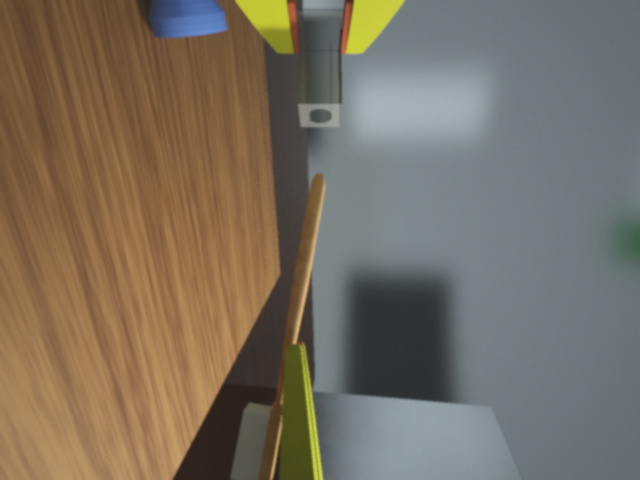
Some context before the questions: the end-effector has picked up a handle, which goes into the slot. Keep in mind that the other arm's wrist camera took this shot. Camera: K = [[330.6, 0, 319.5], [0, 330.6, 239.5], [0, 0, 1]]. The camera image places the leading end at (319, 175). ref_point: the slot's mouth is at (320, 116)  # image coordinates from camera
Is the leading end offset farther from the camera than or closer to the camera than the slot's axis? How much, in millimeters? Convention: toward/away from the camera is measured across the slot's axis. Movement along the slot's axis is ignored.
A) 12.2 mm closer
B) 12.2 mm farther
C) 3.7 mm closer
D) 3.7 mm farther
D

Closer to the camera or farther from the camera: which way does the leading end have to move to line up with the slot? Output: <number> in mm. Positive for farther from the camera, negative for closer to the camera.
-3.7

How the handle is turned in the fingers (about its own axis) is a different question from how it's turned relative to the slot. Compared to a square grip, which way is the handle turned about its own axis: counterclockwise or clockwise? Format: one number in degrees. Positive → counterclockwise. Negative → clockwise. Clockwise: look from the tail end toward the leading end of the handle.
0

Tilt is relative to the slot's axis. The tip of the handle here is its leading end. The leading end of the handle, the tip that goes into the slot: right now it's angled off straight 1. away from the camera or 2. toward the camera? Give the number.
1

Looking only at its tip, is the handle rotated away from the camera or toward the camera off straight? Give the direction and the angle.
Away from the camera, 6°

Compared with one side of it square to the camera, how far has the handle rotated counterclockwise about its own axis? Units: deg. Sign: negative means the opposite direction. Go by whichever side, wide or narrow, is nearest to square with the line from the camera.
+4
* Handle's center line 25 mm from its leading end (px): (309, 234)
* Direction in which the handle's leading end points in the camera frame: [0.17, -0.96, 0.21]
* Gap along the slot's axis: 23.5 mm
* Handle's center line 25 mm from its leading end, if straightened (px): (319, 236)
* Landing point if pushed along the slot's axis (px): (319, 120)
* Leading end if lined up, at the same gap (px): (320, 172)
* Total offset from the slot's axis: 3.7 mm
